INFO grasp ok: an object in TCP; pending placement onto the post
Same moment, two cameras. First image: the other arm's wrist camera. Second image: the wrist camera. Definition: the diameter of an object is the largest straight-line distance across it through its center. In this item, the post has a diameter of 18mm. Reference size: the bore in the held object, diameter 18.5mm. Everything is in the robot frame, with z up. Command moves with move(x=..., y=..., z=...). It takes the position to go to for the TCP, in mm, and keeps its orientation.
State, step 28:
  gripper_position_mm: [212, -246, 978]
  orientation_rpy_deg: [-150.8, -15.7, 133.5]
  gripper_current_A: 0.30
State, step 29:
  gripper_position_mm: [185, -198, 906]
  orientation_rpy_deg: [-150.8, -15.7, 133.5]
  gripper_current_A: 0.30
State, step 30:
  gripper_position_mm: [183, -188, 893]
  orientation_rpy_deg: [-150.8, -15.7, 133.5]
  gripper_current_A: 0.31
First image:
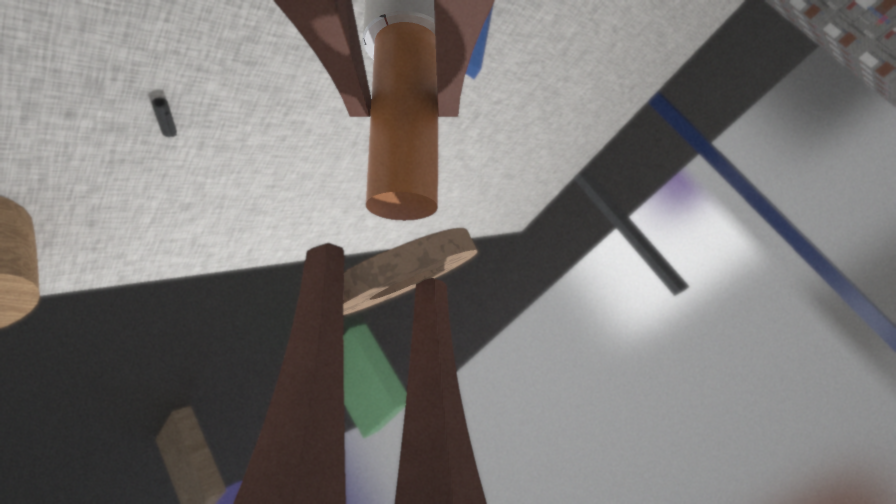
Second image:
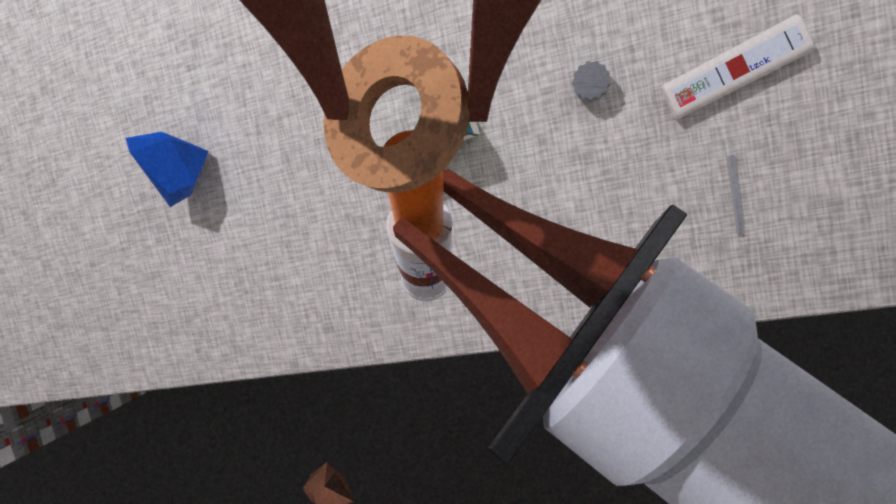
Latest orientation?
[-150.8, -15.7, 133.5]
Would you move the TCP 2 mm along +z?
move(x=183, y=-188, z=895)
